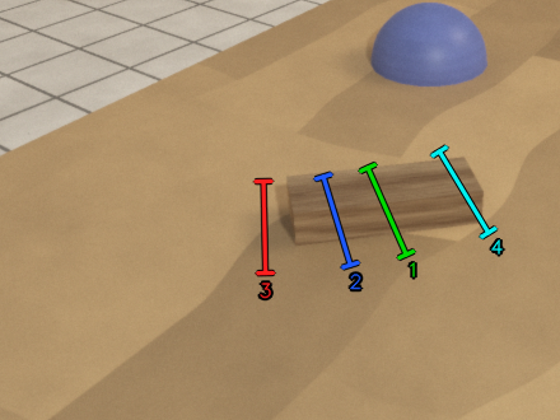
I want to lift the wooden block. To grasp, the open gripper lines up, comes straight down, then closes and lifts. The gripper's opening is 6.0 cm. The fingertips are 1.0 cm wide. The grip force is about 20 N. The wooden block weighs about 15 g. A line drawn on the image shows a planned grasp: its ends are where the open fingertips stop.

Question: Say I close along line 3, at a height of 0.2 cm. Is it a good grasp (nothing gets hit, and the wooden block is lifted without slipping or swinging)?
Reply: No.
